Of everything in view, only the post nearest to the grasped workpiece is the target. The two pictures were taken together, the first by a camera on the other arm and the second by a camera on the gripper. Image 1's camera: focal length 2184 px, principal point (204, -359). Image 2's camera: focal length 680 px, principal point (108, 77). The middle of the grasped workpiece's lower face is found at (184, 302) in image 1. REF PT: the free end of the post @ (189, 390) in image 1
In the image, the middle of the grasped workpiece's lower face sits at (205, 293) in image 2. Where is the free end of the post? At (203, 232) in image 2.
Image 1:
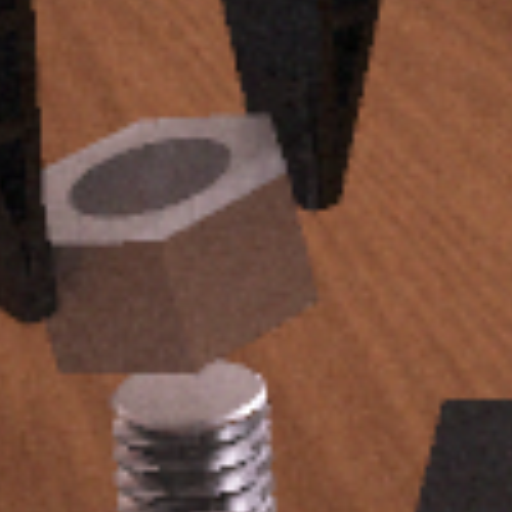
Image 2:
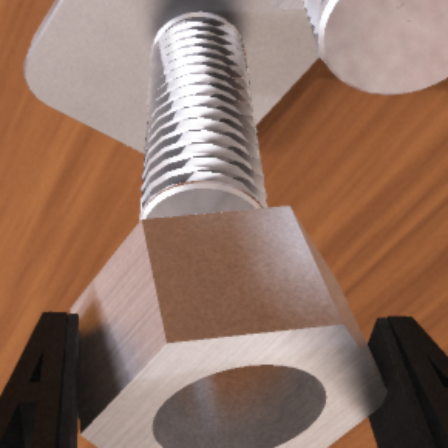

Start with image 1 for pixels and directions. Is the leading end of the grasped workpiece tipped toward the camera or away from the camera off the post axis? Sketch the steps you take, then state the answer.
If it were straight, the grasped workpiece would be seen about 69° from end-on
It's seen about 64° from end-on
Its back end leans 69 - 64 = 5° toward the camera, so its leading end points away from the camera
So: away

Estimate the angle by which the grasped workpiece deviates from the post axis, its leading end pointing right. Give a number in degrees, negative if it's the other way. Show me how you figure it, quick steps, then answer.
Leading end at (184, 302)
20 mm back along its center line: (150, 178)
If it were straight, that would be at (175, 170)
The difference has a component of 25.2 px left
At about 6.85 px/mm, that's 25.2 / 6.85 = 3.7 mm
Its back end leans asin(3.7 / 20) = 11° that way, so its leading end points right
So: 11

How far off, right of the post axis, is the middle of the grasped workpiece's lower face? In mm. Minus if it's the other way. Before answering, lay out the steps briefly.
Leading end at (184, 302), post at (189, 390)
Gap along the axis ≈ 13.3 mm
Pushed straight on, it lands at (189, 390)
Its miss has a component of 0.5 px right
Scale that way ≈ 6.78 px/mm
Offset = 0.5 / 6.78 = 0.1 mm
So: 0.1
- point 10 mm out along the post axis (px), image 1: (184, 324)
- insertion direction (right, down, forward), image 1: [0.06, 1.00, 0.08]
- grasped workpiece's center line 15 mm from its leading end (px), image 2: (229, 379)
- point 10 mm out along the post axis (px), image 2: (205, 277)
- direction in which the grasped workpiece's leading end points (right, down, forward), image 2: [-0.11, -0.58, 0.81]
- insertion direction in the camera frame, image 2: [0.09, -0.56, 0.82]
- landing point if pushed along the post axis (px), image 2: (203, 232)
